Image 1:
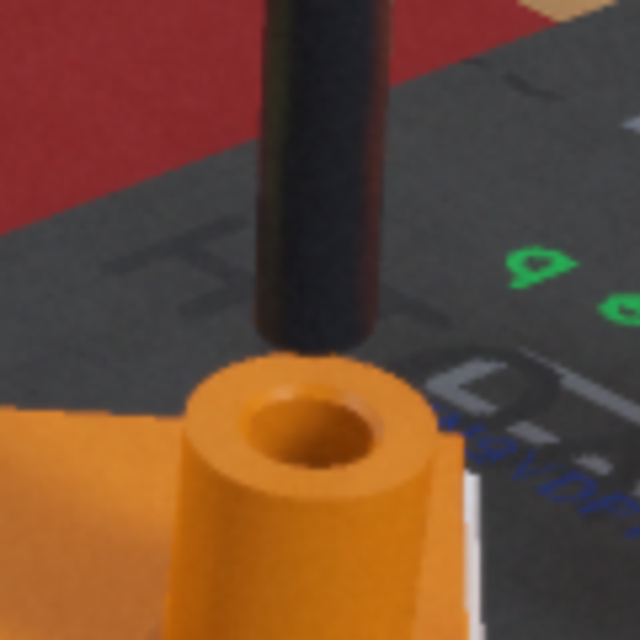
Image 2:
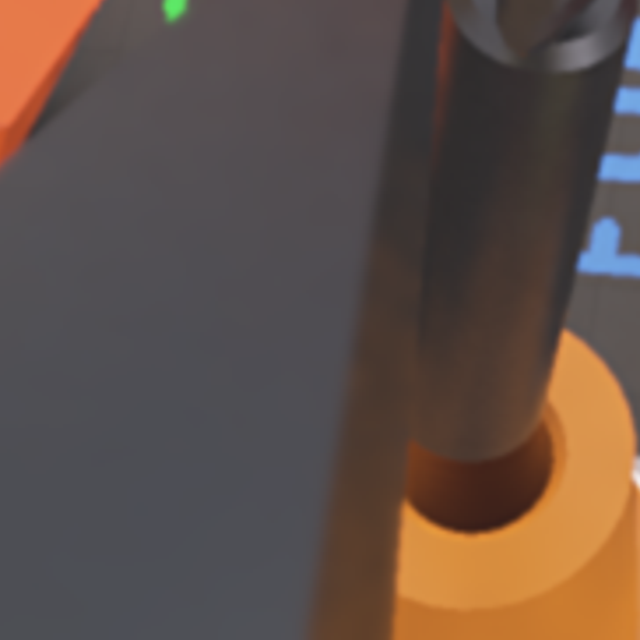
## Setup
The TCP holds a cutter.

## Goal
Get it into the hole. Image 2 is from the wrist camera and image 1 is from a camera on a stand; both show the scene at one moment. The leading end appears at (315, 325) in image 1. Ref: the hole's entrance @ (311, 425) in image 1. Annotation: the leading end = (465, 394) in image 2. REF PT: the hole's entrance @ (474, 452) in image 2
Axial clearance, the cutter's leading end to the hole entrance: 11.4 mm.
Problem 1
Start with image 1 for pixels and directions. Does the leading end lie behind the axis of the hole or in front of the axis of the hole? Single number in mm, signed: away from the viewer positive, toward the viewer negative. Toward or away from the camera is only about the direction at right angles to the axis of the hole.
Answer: 0
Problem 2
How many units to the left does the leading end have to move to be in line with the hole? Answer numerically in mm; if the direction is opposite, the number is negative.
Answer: -1
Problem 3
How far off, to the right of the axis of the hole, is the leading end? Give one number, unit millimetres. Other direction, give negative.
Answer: -1
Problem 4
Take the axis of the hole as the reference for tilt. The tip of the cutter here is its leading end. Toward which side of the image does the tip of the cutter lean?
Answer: Right
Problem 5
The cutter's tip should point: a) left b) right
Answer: a
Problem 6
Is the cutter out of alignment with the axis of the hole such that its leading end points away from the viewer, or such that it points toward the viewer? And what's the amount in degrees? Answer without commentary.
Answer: Away, 8 deg
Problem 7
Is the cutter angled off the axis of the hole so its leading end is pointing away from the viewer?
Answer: Yes
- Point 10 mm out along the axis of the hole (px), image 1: (321, 340)
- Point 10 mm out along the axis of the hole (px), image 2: (466, 392)
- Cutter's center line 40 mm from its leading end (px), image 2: (524, 84)
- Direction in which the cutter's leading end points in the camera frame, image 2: [-0.12, 0.67, 0.73]
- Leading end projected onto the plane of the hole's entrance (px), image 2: (474, 463)
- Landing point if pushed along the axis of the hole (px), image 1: (304, 422)
